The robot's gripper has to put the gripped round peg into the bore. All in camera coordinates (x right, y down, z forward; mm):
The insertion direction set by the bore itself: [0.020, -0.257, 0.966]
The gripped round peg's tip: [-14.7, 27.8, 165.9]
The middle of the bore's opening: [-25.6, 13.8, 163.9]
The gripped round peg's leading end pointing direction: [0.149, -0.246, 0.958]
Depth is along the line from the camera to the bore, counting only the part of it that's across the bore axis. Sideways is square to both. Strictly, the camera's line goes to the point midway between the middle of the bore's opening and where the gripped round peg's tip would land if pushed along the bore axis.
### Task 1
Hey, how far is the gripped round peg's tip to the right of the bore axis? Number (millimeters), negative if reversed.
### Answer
15.2
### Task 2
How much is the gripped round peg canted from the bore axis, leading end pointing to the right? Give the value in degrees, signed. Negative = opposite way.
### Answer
7
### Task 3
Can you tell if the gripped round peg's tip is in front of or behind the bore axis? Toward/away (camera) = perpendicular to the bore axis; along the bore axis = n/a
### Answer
Behind
